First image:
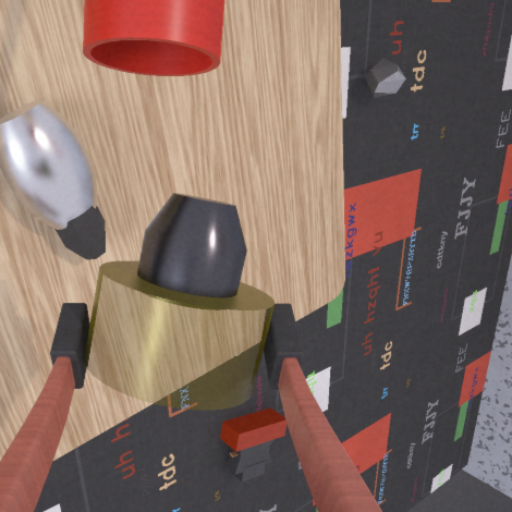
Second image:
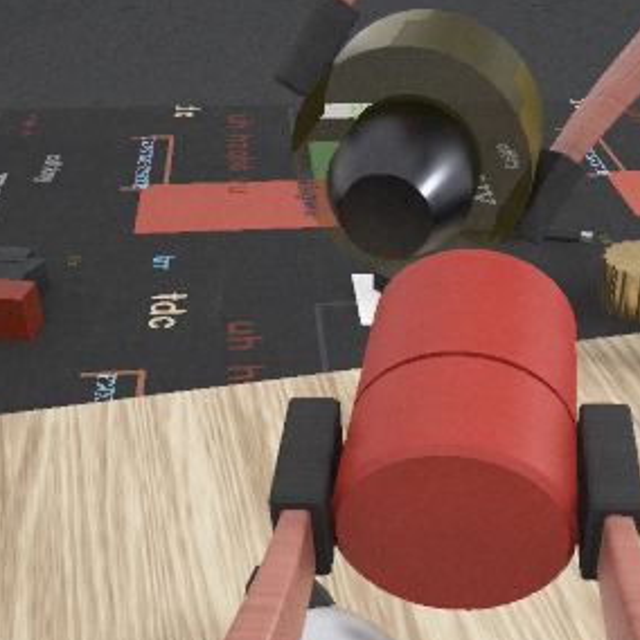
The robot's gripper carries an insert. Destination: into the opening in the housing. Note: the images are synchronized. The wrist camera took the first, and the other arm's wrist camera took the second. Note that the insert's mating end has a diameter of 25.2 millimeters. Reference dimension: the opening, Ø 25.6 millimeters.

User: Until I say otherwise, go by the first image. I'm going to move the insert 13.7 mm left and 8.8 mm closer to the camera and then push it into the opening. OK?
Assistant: Not yet. Tilt the insert's tail end 7° right and 3° closer to the camera, pivoting on its tip. Then make that move, and guide it straight in.
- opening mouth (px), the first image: (151, 59)
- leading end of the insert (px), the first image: (204, 199)
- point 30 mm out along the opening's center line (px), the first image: (144, 203)
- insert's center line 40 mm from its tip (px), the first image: (172, 355)
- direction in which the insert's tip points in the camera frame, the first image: [0.19, -0.96, -0.22]
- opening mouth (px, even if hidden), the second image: (474, 333)
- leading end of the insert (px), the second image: (385, 217)
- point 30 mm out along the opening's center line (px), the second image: (486, 220)
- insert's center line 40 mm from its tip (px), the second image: (429, 129)
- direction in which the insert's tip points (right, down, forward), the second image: [-0.15, 0.55, -0.82]
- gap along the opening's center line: 28.1 mm
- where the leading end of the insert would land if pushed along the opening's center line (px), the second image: (360, 322)
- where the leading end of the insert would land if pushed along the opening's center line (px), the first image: (213, 73)
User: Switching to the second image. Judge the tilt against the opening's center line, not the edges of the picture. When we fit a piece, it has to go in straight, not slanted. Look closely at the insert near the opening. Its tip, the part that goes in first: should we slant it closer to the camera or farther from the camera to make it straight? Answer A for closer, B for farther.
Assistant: B
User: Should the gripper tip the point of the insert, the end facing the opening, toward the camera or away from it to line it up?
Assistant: Away from it
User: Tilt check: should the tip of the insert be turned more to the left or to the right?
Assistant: right
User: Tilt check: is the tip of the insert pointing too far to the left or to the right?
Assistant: left
